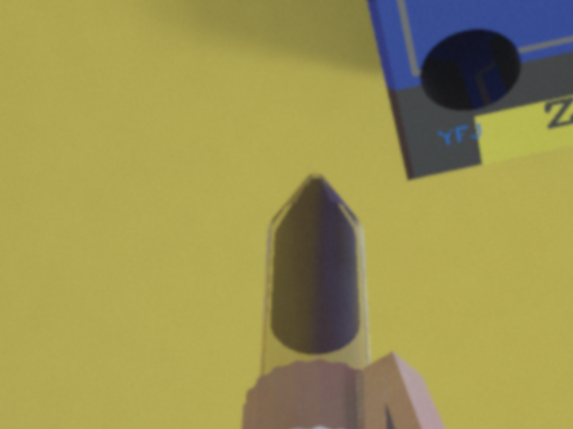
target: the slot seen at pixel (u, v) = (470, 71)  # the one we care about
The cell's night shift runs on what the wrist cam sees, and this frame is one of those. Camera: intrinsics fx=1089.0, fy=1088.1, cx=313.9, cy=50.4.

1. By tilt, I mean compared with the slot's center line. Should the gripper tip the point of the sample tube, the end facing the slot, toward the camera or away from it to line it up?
Toward the camera
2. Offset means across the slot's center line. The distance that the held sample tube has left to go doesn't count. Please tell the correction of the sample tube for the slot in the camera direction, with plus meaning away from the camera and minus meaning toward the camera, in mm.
-2 mm
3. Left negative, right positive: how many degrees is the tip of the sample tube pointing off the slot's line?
4°
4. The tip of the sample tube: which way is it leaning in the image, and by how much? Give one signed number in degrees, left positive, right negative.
-4°
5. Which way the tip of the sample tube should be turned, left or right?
It should be turned to the left.
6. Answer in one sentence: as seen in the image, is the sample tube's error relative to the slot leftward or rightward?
Its error is leftward.
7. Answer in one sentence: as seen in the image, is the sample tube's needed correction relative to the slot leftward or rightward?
Its needed correction is rightward.
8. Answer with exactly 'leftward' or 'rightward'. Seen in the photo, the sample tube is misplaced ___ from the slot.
leftward
